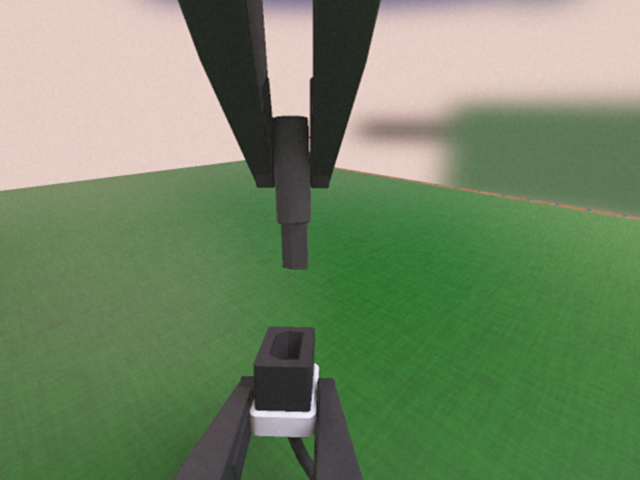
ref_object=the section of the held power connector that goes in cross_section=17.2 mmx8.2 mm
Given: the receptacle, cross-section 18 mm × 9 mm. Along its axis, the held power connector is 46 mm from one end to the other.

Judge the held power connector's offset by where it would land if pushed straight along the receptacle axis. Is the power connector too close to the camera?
No.
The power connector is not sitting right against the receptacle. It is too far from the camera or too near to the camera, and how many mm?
Too far from the camera, by 3.5 mm.
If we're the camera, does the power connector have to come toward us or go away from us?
toward us
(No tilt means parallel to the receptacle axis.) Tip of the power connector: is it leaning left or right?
Right.
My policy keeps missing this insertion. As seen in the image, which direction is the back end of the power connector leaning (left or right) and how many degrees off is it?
Left, 2 degrees
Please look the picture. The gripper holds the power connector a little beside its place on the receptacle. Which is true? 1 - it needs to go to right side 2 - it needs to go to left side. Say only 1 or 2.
2
